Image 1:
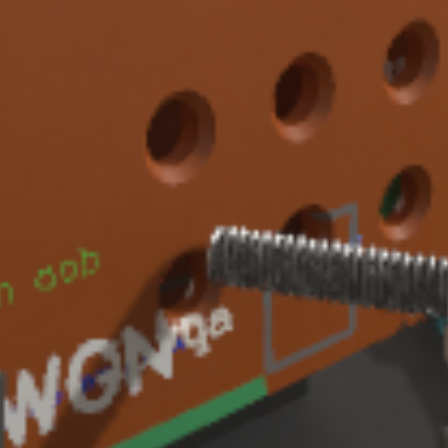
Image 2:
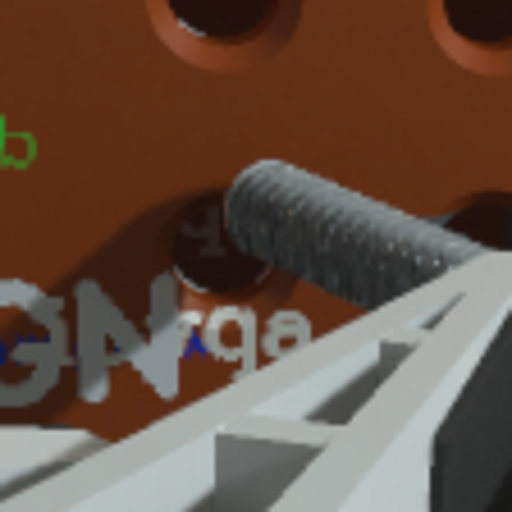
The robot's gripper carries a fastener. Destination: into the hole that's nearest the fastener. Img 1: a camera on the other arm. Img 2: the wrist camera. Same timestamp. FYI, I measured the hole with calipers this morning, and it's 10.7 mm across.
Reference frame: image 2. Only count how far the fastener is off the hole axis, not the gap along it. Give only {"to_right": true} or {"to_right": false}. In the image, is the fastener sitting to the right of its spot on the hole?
{"to_right": true}
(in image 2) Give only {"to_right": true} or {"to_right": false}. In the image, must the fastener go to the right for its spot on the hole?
{"to_right": false}
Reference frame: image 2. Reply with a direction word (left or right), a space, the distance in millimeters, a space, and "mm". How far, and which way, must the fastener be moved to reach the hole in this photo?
left 5.0 mm
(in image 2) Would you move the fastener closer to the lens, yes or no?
No
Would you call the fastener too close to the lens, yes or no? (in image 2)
Yes
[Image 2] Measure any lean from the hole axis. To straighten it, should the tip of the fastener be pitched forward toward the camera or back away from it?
The tip should be pitched back away from the camera.
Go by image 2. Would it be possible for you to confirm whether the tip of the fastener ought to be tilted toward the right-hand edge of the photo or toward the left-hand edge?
It ought to be tilted toward the right-hand edge.
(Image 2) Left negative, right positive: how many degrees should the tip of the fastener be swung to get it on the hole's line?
26°
